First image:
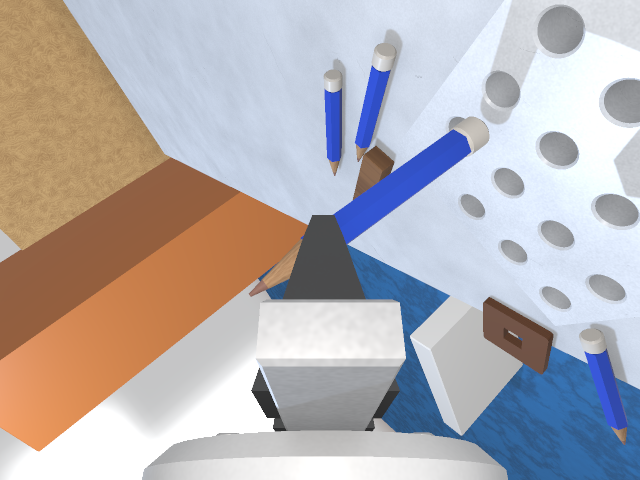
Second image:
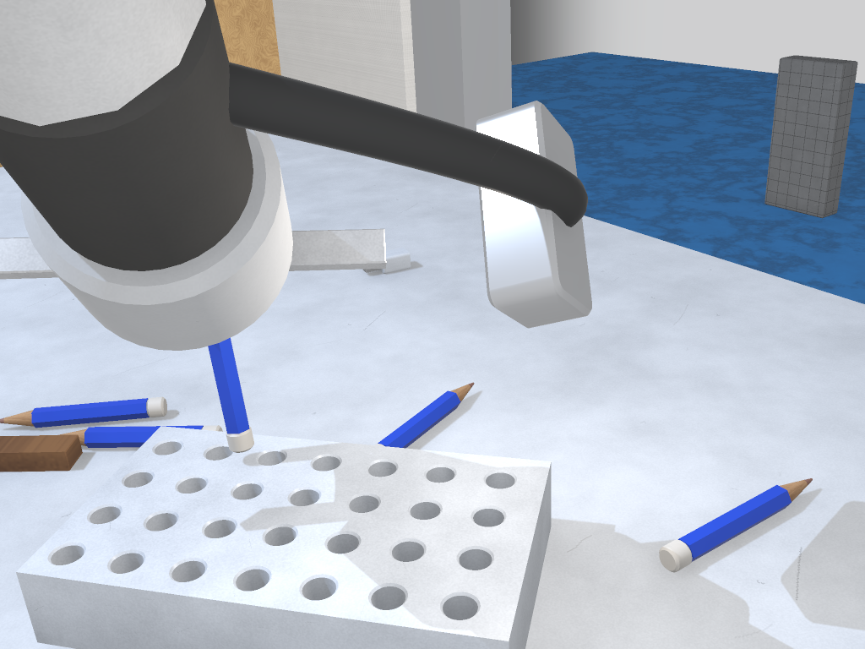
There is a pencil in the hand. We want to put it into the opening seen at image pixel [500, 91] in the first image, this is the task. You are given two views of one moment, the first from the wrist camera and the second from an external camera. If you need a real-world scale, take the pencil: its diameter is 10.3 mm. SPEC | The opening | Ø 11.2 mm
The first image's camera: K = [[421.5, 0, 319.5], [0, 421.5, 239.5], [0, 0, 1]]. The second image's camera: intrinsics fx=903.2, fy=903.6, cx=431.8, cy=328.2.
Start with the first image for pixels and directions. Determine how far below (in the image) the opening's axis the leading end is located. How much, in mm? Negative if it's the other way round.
4.8

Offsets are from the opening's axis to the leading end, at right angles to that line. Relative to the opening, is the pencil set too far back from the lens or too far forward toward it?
Too far back from the lens, 10.1 mm.

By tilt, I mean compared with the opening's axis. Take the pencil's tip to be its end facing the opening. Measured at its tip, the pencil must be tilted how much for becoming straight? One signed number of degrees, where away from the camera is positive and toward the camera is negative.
+5.2°
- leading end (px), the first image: [478, 129]
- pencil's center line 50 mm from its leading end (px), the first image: [355, 218]
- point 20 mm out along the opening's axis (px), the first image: [457, 126]
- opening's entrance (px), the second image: [271, 457]
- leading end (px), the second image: [242, 447]
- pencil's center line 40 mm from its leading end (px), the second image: [222, 357]
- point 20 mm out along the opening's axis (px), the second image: [265, 414]
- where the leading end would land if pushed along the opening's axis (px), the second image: [244, 459]
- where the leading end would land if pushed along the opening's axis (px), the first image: [489, 120]
